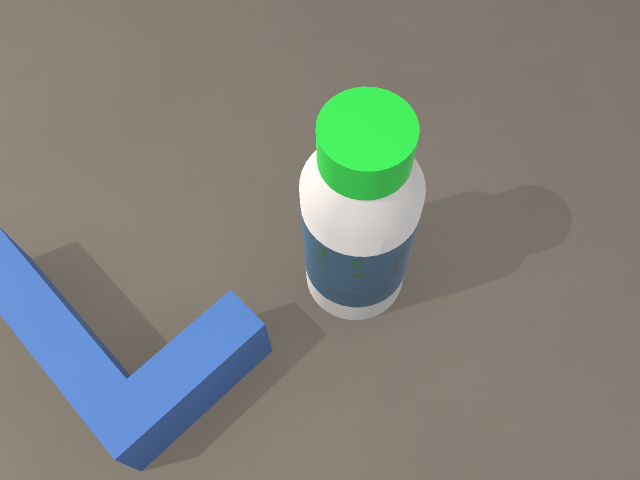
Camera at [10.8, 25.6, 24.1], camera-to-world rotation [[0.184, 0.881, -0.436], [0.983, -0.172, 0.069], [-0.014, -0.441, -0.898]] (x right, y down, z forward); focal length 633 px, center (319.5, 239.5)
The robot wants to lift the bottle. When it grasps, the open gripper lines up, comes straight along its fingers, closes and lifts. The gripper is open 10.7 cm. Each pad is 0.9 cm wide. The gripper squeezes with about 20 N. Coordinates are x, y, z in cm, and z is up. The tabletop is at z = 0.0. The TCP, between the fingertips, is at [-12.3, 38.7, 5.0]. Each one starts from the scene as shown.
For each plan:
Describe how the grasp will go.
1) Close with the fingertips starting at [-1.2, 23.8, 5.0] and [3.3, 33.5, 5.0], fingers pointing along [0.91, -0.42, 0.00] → It's held firmly, and lifts cleanly.
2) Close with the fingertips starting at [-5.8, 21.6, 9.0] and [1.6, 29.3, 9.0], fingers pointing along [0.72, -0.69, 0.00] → A finger hits the bottle on the way in.
